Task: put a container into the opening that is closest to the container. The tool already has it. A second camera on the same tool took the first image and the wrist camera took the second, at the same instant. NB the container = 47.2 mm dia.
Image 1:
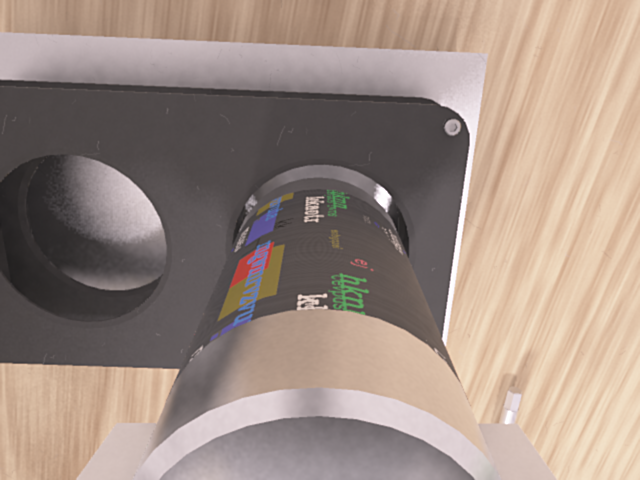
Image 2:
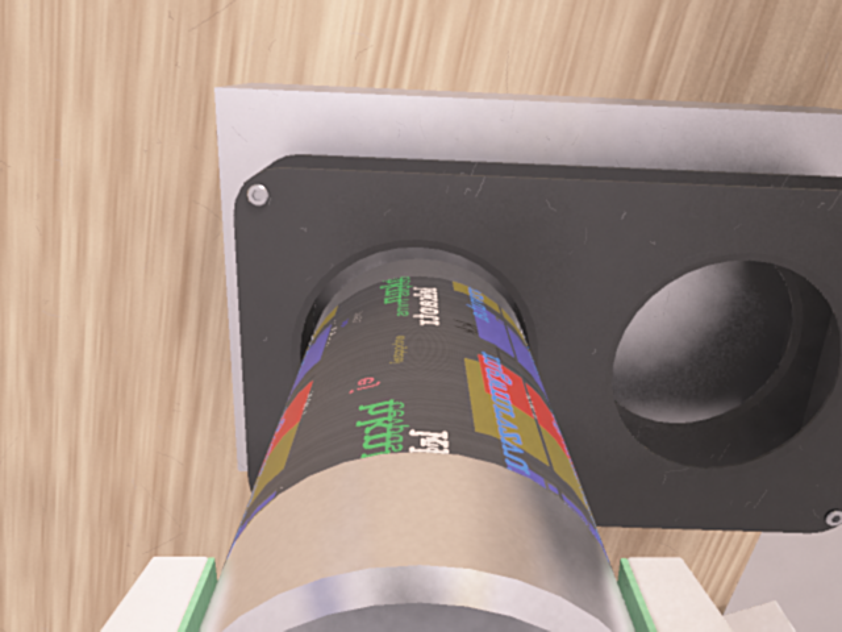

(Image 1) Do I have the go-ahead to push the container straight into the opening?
Yes. It's lined up and straight, so slide it straight in.
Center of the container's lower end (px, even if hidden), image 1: (318, 255)
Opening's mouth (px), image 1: (320, 253)
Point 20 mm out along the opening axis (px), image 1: (321, 282)
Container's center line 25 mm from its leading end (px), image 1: (317, 293)
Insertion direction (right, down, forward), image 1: [0.00, -0.35, 0.94]
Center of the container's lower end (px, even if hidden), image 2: (418, 358)
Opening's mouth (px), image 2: (414, 360)
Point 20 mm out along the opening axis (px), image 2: (414, 402)
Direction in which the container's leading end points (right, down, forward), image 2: [0.00, -0.35, 0.94]
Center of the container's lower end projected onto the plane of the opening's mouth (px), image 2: (418, 358)
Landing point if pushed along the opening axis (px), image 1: (318, 255)
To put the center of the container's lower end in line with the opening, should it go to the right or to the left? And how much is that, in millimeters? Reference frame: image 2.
Left, 0.8 mm
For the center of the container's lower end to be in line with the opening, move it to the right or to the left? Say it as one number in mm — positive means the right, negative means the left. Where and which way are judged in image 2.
-0.8
